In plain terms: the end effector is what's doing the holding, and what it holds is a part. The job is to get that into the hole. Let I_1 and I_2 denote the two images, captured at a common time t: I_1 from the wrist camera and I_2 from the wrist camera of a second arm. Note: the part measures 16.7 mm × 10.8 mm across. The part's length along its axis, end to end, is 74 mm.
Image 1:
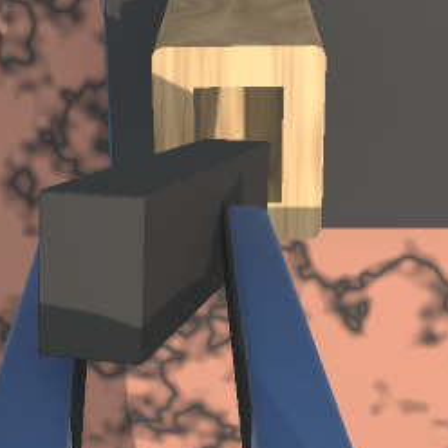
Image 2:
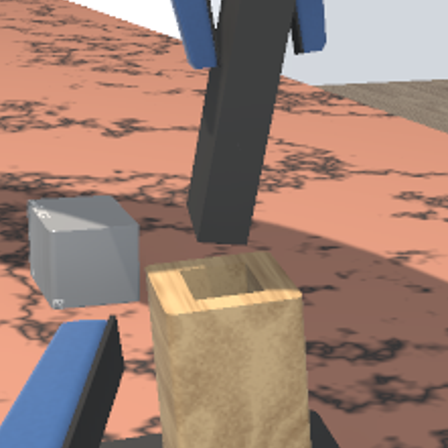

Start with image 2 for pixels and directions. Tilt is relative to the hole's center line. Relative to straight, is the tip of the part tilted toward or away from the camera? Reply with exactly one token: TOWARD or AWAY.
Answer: AWAY
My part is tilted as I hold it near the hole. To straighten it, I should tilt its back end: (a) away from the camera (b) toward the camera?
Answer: a
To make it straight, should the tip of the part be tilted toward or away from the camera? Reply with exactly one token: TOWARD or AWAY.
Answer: TOWARD
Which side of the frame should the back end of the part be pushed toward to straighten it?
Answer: Left
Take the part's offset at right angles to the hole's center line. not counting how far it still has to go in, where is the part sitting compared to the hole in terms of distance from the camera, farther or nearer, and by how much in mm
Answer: farther, 3.9 mm
